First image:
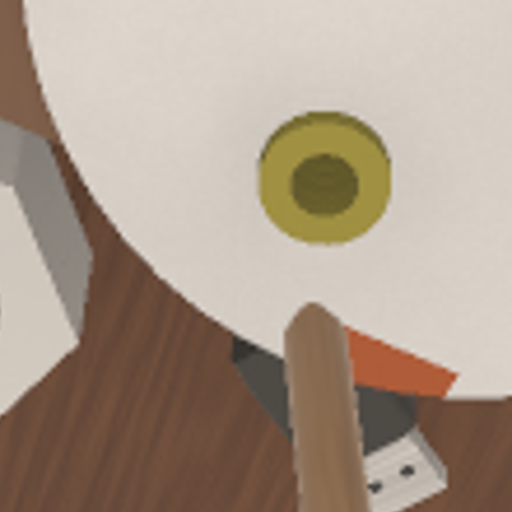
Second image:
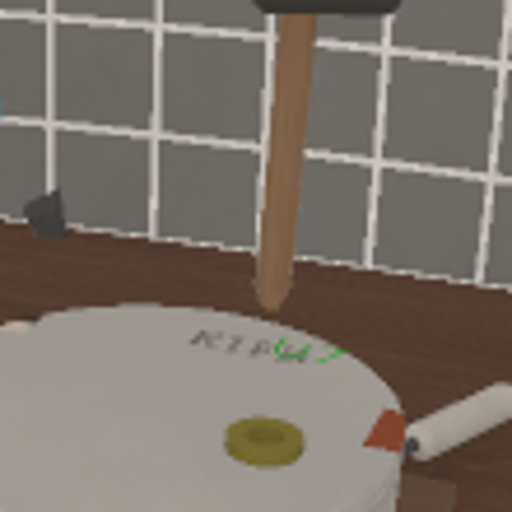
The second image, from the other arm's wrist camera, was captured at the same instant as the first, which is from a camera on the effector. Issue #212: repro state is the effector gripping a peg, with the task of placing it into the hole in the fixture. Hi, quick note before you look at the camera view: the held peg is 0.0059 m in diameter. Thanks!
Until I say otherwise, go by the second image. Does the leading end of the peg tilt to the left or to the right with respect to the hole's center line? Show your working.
Leading end at (270, 306)
30 mm back along its center line: (288, 126)
If it were straight, that would be at (281, 129)
The difference has a component of 6.9 px to the right
At about 6.39 px/mm, that's 6.9 / 6.39 = 1.1 mm
Its rear end leans asin(1.1 / 30) = 2° that way, so its leading end points to the left
=> Left
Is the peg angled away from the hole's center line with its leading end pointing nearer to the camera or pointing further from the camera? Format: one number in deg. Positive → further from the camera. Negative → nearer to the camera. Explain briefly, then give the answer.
If it were straight, the peg would be seen about 67° from end-on
It's seen about 73° from end-on
Its rear end leans 73 - 67 = 6° further from the camera, so its leading end points nearer to the camera
=> -6
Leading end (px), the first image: (312, 315)
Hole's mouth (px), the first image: (324, 185)
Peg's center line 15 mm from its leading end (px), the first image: (324, 418)
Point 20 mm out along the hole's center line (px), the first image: (322, 296)
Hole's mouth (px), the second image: (265, 435)
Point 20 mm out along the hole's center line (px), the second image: (273, 328)
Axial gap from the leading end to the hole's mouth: 24.3 mm
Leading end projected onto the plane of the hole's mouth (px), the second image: (260, 438)
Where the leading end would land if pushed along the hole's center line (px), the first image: (315, 178)
